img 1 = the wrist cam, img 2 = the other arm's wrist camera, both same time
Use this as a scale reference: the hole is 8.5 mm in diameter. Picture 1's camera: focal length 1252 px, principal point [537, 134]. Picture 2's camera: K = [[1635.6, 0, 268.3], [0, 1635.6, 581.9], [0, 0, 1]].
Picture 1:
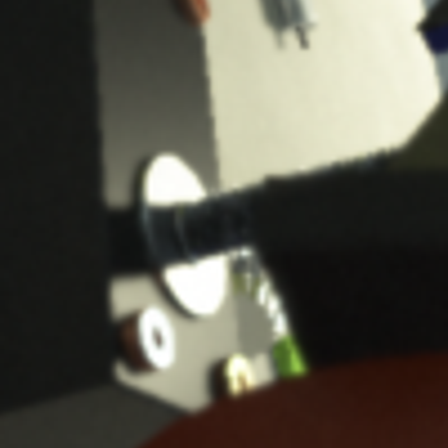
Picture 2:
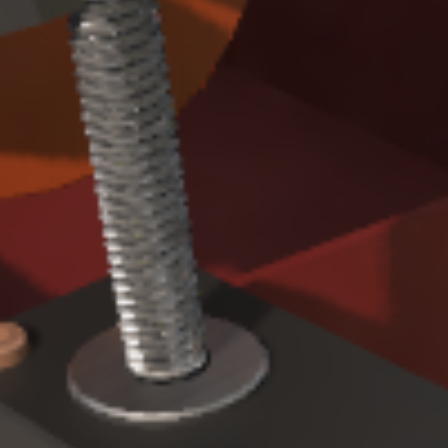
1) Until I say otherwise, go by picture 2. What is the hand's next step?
Tilt the held screw's rear end 2 degrees right, pivoting on its tip. Then slide it straight in.
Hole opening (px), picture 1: [187, 234]
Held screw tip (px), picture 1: [189, 233]
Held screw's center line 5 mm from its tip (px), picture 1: [230, 222]
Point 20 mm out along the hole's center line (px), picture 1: [351, 185]
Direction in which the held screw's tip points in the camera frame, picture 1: [-0.96, 0.25, 0.07]
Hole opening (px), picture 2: [167, 361]
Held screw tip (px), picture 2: [167, 358]
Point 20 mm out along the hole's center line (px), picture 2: [144, 163]
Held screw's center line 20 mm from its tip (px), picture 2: [136, 162]
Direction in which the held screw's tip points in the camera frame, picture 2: [0.10, 0.77, 0.63]
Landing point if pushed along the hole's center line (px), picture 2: [167, 361]
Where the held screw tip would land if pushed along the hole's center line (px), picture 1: [186, 234]
